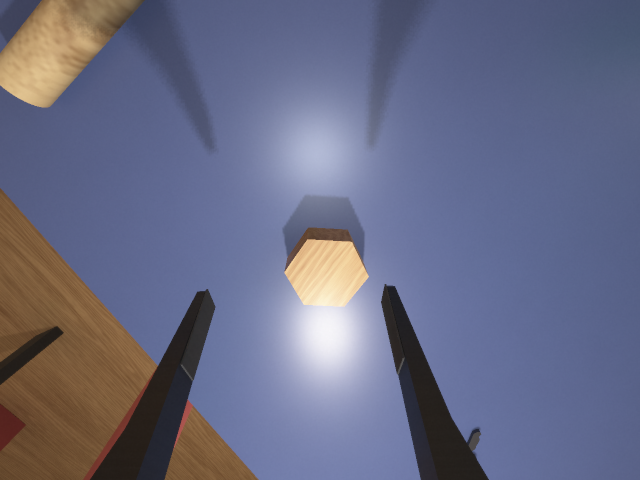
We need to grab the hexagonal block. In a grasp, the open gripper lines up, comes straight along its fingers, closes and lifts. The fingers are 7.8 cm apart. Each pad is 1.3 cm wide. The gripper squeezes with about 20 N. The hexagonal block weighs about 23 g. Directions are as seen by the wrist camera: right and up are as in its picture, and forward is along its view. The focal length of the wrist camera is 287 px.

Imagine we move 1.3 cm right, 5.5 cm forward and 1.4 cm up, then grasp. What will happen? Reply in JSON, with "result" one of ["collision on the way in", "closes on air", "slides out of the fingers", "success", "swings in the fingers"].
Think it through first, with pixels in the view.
Open fingertips: (264, 259) and (384, 255)
Their height above the table: 0.8 cm
Way in: clear.
The fingers overlap it by 1.7 cm from their tips.
Width at the pads: 5.1 cm
Once gripped, the pads press on it head-on.
Weight: about 23 g
Center of mass: (326, 266)
The pads can hold that.
Answer: {"result": "success"}

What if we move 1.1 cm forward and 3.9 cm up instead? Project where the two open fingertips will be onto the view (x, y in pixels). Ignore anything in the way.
(220, 213) and (377, 209)

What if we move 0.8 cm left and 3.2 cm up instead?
(195, 227) and (366, 223)

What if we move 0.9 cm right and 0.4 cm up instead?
(232, 289) and (402, 284)

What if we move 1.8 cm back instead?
(194, 307) and (392, 301)

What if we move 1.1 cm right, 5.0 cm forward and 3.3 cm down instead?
(259, 335) and (383, 331)

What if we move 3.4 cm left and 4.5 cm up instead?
(136, 199) and (307, 194)

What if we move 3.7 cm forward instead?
(235, 285) and (368, 281)

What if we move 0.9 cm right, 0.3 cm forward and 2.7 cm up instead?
(234, 239) and (400, 235)
